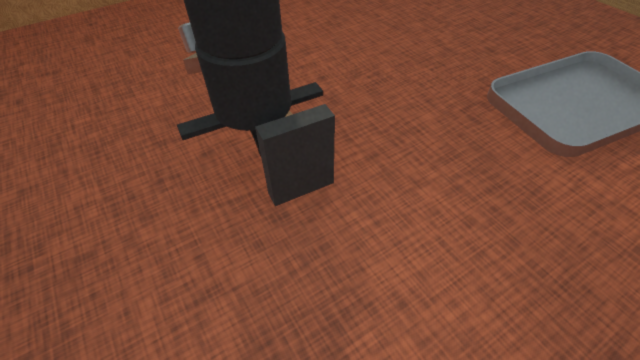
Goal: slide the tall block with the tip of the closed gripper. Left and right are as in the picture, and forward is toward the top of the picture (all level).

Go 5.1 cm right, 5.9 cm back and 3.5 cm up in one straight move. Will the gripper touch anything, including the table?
Yes.
